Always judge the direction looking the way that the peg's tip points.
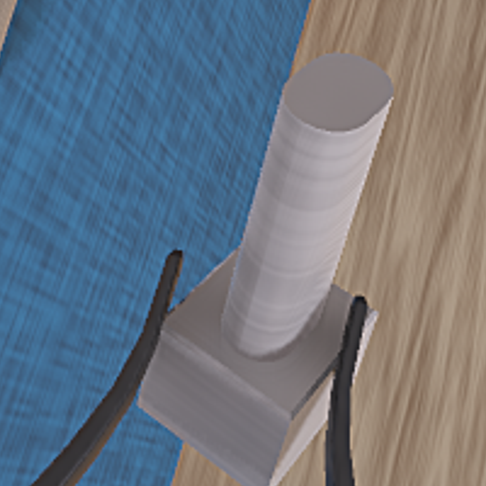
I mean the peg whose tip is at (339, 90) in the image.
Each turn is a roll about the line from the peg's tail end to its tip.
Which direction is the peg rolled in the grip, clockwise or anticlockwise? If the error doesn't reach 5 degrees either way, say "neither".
Anticlockwise
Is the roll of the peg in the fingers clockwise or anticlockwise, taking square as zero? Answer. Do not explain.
Anticlockwise
